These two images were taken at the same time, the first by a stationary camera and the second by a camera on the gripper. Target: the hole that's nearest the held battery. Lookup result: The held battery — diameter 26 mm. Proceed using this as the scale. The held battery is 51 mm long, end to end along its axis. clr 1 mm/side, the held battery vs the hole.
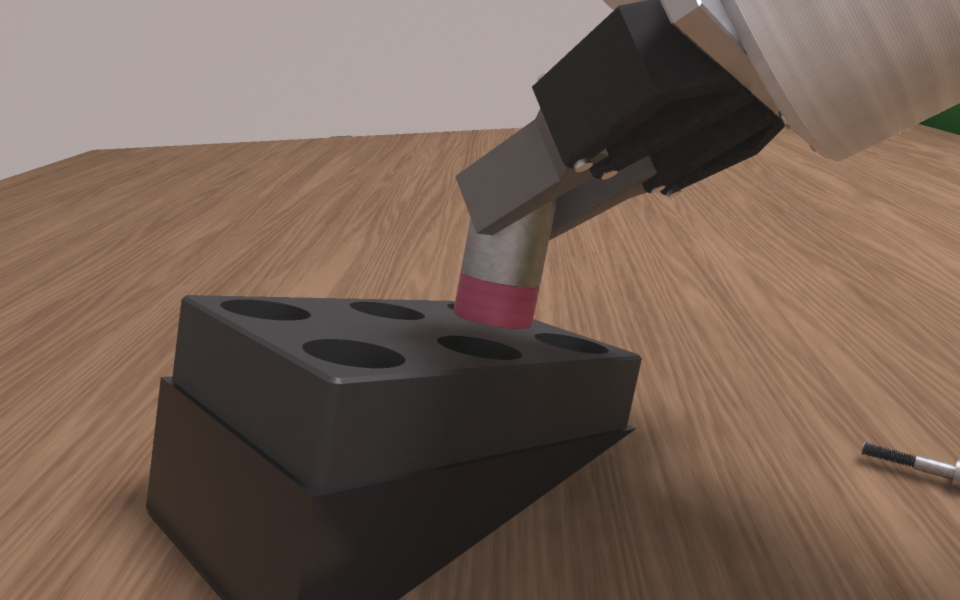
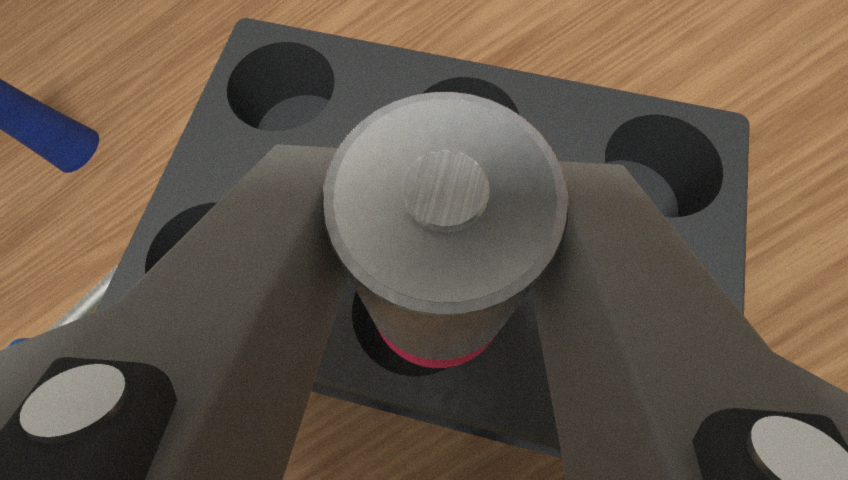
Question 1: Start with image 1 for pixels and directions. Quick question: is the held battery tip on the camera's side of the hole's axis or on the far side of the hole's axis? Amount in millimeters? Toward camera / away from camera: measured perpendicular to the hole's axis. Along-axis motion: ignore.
far side, 3.9 mm

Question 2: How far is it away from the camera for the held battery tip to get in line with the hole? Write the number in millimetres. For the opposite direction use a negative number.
-3.9

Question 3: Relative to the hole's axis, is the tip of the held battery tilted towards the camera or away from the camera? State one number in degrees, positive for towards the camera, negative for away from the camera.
0

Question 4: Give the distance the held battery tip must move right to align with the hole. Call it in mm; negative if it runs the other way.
-2.4
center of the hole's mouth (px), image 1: x=479, y=347
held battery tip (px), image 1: x=492, y=319
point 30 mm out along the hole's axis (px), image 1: x=496, y=255
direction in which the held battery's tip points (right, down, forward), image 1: [-0.18, 0.97, 0.15]
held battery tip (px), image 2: x=437, y=301
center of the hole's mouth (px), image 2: x=416, y=310
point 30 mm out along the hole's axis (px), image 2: x=410, y=269
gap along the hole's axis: 8.9 mm
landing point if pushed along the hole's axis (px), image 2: x=437, y=311
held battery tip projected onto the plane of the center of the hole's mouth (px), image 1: x=487, y=346

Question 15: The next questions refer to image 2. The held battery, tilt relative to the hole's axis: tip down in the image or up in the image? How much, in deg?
0°
